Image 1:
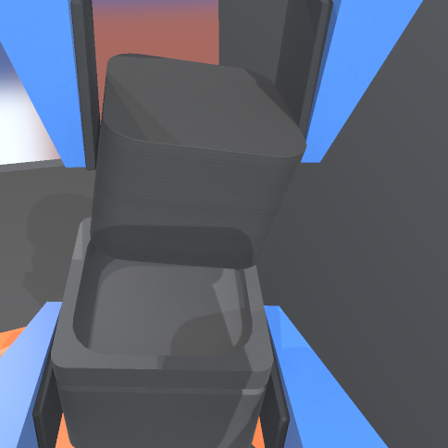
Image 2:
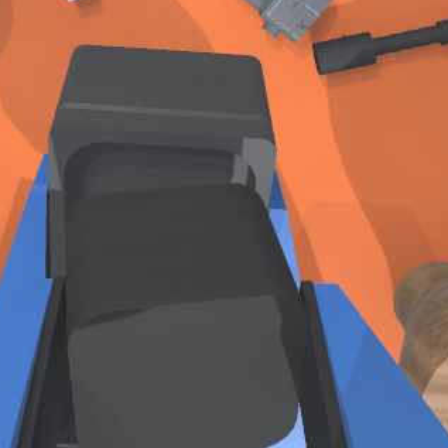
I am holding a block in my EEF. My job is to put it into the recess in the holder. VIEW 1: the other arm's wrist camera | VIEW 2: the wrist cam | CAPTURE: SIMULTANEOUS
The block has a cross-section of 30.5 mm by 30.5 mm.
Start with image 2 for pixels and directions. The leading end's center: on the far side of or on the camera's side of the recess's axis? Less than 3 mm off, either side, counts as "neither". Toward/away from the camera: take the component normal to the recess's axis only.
camera's side

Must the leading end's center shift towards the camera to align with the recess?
no

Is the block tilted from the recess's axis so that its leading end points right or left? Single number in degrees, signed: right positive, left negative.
-9

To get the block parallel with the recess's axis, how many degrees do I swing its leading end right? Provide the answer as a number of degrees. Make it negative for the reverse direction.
9

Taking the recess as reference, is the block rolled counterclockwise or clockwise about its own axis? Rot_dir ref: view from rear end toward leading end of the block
counterclockwise

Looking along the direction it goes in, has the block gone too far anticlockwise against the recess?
Yes

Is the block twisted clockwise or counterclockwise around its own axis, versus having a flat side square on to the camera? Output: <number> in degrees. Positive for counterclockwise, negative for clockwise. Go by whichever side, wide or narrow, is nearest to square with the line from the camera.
-8
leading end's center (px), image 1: (174, 206)
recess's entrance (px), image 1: (163, 281)
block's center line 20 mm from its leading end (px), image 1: (196, 112)
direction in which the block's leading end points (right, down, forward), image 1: [-0.17, 0.80, 0.58]
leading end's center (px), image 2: (166, 265)
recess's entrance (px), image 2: (156, 221)
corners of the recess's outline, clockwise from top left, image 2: (63, 138), (261, 152), (238, 294), (65, 282)
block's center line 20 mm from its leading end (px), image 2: (185, 369)
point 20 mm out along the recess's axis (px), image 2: (152, 306)
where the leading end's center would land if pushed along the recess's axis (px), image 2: (168, 201)
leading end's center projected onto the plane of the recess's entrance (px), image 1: (172, 264)

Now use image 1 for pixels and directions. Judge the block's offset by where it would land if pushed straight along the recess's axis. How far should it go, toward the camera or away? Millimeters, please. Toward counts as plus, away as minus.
+4.9 mm

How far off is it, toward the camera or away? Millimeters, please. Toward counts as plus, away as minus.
-4.9 mm
